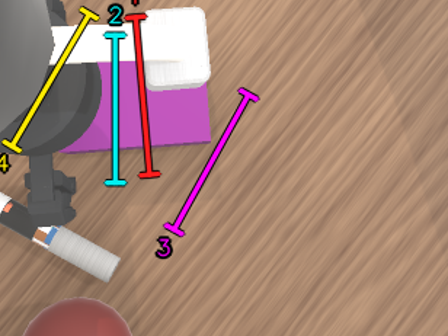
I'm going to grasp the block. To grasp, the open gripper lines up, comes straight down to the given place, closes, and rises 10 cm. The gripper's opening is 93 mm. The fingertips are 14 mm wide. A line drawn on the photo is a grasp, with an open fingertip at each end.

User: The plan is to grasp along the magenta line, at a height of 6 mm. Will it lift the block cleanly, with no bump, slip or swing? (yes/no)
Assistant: no
